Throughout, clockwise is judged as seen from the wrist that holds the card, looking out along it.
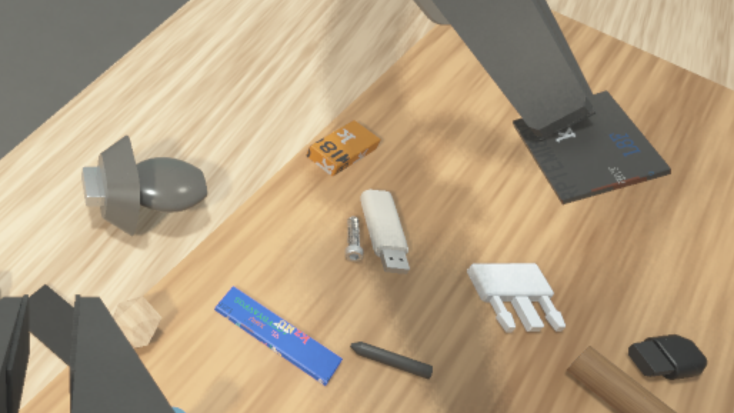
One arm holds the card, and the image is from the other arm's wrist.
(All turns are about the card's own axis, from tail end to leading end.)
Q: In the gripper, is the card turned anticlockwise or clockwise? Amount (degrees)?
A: Anticlockwise, 18°

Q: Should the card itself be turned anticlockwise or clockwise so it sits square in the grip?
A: Clockwise
